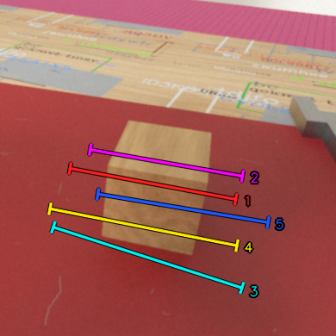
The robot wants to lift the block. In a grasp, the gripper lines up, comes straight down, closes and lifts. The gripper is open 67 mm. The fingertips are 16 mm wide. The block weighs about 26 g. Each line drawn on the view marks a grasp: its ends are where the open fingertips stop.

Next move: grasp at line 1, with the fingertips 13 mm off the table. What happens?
It's held firmly, and lifts cleanly.
